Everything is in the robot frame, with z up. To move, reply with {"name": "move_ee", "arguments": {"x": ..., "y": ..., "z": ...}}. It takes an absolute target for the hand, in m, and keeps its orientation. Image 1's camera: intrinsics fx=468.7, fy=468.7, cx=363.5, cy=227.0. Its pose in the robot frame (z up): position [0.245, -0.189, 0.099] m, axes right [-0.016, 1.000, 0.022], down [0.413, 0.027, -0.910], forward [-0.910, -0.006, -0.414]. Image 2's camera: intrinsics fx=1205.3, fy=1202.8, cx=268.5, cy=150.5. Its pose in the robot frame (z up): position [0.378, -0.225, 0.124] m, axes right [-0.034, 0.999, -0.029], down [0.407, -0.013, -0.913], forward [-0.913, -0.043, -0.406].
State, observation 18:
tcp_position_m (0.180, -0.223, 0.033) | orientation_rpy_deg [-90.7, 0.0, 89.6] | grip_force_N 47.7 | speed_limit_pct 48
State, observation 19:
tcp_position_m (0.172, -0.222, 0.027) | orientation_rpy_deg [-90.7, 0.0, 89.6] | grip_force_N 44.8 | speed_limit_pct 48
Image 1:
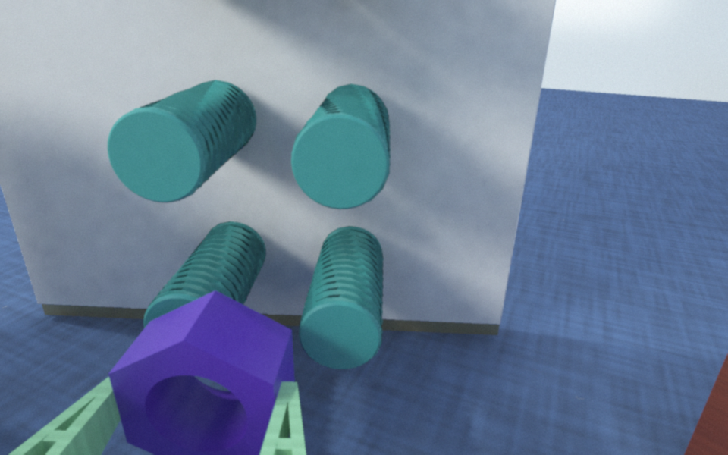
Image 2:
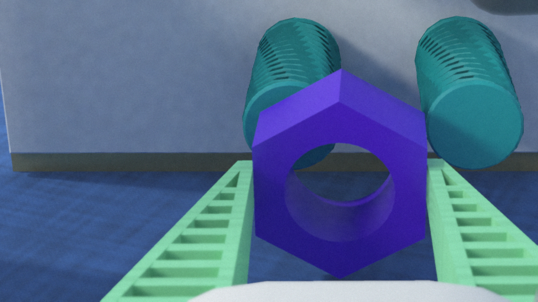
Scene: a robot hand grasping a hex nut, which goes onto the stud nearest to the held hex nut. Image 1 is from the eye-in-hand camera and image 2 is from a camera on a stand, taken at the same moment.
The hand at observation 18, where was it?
(0.180, -0.223, 0.033)
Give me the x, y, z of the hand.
(0.172, -0.222, 0.027)
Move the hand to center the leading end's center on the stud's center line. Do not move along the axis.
{"name": "move_ee", "arguments": {"x": 0.172, "y": -0.232, "z": 0.032}}
